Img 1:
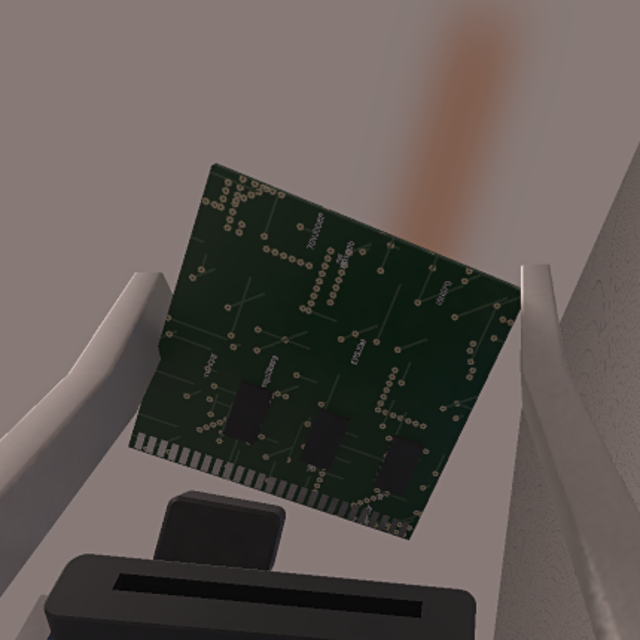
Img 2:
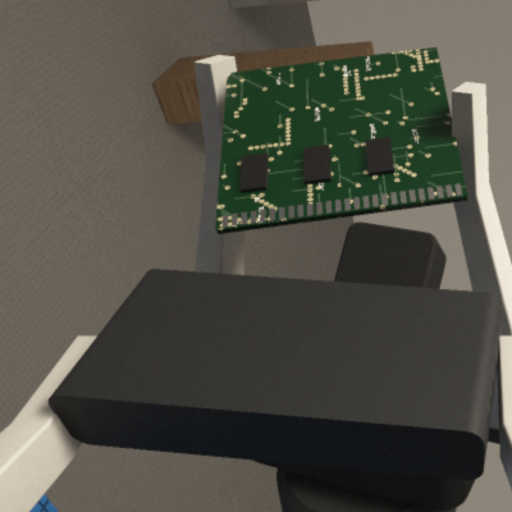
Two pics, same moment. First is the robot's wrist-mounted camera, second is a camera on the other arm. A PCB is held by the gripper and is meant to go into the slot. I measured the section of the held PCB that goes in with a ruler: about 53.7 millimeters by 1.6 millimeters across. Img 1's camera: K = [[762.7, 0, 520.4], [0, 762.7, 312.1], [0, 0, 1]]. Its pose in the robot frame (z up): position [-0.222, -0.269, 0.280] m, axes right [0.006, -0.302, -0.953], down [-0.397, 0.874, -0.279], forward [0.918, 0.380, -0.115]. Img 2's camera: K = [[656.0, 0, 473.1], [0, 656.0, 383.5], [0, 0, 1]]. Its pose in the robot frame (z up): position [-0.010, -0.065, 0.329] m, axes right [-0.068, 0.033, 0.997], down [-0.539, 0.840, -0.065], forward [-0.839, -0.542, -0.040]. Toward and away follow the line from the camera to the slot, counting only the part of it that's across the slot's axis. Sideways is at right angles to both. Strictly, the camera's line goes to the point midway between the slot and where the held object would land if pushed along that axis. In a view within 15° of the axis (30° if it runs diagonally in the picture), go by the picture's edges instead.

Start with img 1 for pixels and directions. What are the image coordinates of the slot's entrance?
(271, 595)

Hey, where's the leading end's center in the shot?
(274, 493)

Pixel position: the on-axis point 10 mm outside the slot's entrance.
(270, 562)

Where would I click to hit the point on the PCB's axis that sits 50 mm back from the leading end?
(365, 260)

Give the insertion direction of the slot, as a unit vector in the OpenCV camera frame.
[-0.17, 0.80, 0.57]

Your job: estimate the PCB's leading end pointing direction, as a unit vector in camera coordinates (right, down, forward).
[-0.41, 0.85, 0.34]

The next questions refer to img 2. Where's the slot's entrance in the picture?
(323, 300)

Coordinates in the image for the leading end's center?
(343, 215)

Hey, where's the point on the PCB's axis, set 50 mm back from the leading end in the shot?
(334, 75)

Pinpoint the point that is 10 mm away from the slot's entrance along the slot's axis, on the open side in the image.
(336, 272)

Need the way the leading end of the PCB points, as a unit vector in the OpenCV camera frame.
[0.15, 0.84, -0.52]

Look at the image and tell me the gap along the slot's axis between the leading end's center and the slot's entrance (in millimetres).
14.4 mm

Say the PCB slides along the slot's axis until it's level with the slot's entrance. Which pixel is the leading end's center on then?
(325, 254)

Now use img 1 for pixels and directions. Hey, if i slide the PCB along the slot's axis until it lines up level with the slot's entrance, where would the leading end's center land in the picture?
(275, 541)

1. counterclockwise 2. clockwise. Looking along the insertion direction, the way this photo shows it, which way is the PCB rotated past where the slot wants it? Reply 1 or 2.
2

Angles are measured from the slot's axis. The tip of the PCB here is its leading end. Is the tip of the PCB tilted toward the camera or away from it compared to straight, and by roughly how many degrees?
Toward the camera, 8°

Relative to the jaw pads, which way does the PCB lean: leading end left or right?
left

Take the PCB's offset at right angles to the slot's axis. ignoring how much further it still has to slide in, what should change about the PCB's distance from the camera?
make it closer

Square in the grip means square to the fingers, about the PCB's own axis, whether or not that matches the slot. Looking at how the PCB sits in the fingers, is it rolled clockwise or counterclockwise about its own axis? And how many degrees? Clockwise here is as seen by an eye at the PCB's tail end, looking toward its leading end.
counterclockwise, 3°

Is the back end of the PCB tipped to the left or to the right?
right

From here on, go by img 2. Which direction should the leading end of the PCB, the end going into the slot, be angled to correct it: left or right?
left

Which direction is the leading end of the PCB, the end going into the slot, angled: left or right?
right
